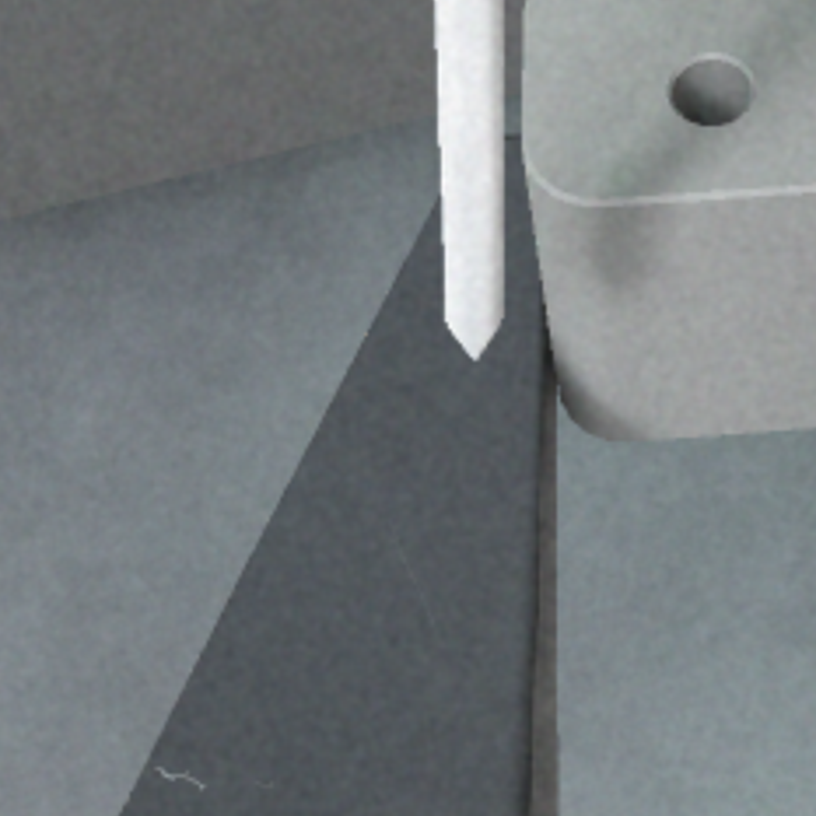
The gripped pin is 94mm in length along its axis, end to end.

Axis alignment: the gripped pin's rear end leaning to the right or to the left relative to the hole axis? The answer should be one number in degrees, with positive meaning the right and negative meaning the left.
5

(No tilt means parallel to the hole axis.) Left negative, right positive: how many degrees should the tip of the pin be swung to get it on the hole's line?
5°

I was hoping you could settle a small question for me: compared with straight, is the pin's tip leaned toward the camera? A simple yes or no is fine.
No

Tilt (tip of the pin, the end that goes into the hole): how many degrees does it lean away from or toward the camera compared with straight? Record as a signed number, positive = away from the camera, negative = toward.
2°

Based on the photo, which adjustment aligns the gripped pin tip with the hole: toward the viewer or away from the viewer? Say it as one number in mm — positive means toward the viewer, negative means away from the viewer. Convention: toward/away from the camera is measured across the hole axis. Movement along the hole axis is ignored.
-13.9
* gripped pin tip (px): [475, 355]
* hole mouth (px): [712, 89]
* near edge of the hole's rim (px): [717, 122]

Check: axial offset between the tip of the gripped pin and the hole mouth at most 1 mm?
yes
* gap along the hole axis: 0.2 mm
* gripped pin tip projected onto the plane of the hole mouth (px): [475, 357]
